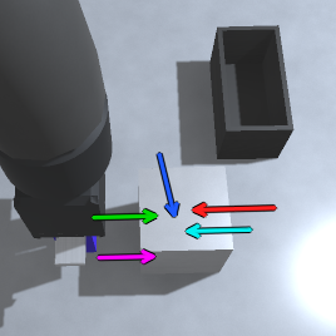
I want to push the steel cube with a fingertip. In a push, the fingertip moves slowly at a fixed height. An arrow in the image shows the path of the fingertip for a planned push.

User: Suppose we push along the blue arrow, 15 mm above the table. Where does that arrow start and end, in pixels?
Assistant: From (159, 154) to (174, 214)

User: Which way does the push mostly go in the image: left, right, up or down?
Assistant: down

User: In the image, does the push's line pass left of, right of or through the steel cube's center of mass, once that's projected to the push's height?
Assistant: Through it

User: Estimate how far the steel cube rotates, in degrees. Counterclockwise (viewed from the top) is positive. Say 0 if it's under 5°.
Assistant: 0
